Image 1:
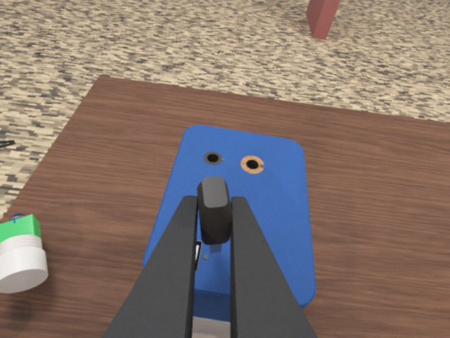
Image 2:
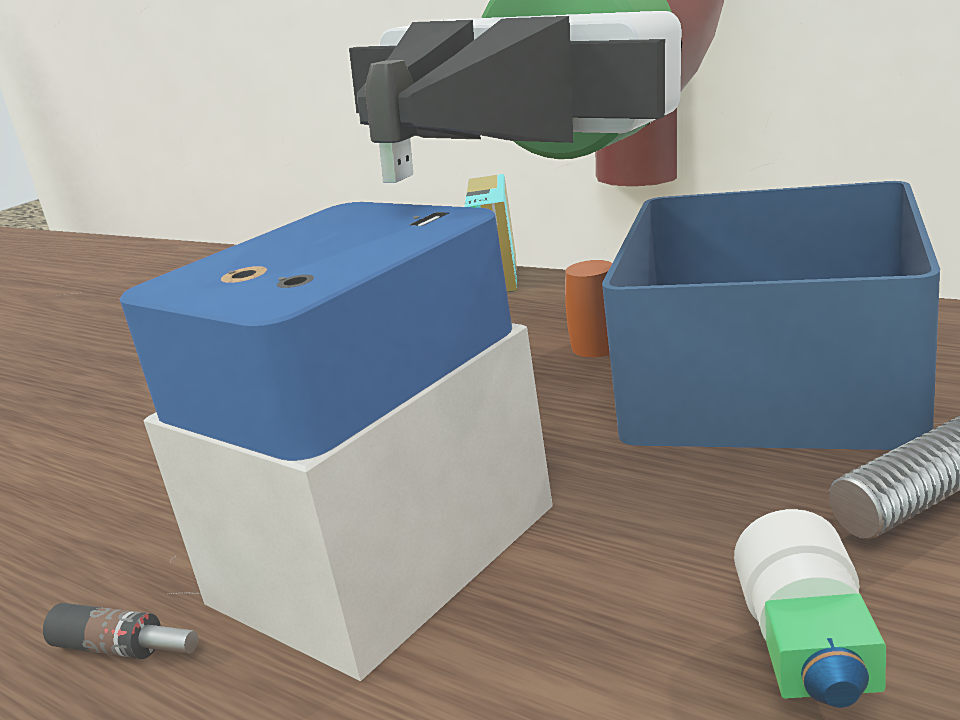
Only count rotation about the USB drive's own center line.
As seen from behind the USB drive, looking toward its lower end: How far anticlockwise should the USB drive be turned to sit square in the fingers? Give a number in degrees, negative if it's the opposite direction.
-8
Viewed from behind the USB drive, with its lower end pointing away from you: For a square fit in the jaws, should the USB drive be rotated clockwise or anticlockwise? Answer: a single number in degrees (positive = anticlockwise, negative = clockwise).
-8
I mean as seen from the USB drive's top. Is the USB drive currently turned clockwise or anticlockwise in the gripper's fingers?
Anticlockwise
